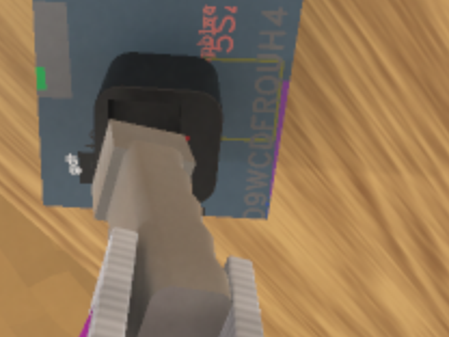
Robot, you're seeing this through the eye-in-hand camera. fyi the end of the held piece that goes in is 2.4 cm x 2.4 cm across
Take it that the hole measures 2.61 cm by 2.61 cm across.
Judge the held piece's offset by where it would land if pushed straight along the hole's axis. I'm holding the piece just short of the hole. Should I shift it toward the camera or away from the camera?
I should shift it away from the camera.
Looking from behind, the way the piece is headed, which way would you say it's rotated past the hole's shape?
Clockwise.
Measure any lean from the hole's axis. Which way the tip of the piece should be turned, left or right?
It should be turned to the right.
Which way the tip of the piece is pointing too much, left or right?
It points too much to the left.
